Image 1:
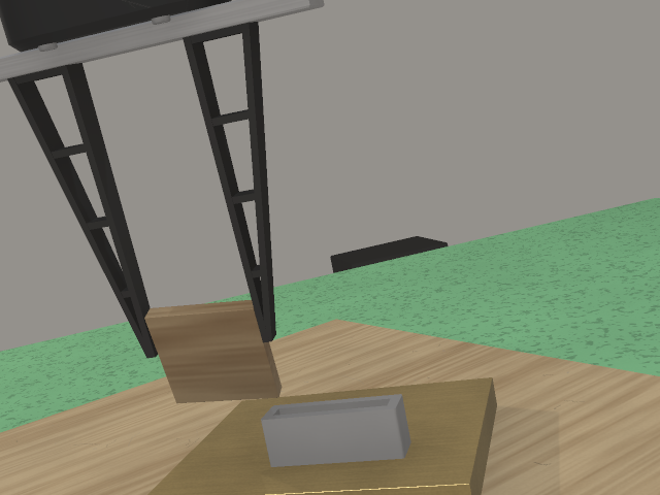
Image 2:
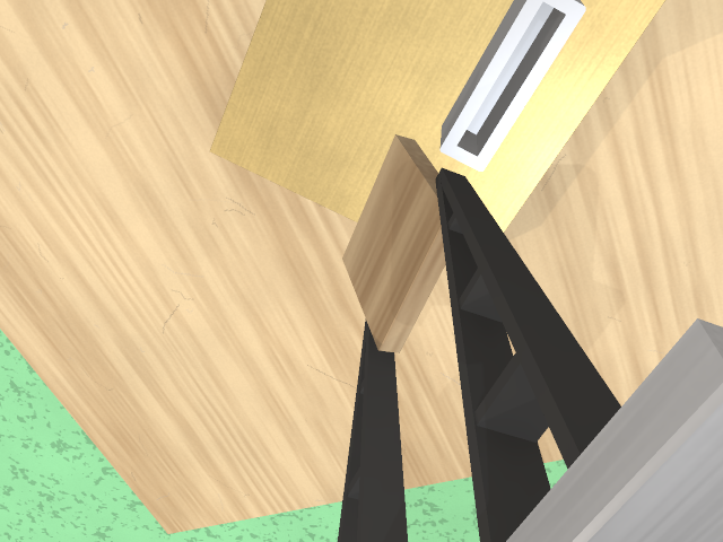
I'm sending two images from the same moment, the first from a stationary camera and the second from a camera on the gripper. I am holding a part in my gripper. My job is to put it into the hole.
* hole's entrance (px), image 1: (331, 407)
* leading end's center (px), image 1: (229, 395)
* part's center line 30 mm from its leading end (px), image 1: (205, 323)
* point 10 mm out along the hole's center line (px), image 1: (324, 375)
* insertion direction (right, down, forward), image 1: [0.19, 0.97, 0.14]
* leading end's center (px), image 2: (376, 201)
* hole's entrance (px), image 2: (508, 84)
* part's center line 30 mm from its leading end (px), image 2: (413, 271)
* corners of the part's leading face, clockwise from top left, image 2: (395, 134), (414, 139), (360, 261), (341, 258)
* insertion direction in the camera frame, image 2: [0.11, -0.53, 0.84]
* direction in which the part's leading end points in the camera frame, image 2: [-0.26, -0.58, 0.78]
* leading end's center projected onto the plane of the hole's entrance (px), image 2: (377, 197)
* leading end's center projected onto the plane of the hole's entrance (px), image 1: (230, 401)
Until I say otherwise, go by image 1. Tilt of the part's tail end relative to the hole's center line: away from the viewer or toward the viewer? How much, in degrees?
toward, 21°
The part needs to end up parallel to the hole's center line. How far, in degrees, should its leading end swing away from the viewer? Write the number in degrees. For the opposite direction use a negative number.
-21
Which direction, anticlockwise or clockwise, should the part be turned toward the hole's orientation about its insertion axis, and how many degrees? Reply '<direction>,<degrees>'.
clockwise,4
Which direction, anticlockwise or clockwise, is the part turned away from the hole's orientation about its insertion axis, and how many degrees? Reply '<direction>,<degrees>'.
anticlockwise,4
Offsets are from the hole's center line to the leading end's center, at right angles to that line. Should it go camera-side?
Yes.
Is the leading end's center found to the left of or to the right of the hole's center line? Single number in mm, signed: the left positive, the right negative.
30.8
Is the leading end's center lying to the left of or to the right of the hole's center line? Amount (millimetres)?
left, 30.8 mm
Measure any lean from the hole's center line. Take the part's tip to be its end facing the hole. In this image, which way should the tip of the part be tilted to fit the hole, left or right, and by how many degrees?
Left, 4 degrees
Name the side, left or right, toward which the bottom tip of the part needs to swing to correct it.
left
